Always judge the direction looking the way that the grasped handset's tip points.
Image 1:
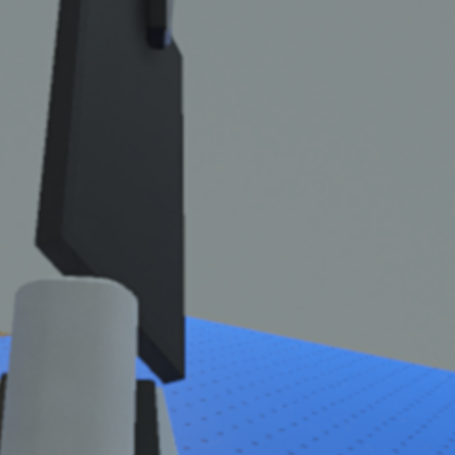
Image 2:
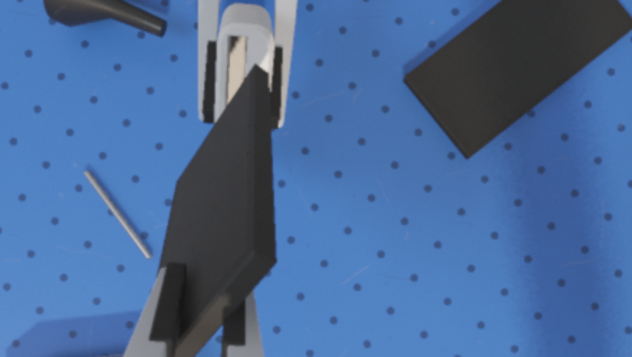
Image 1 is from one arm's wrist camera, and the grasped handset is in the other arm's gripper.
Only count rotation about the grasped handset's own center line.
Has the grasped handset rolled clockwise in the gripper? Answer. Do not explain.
yes

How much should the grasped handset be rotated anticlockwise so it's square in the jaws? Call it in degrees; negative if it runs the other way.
30

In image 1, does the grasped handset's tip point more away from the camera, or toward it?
toward
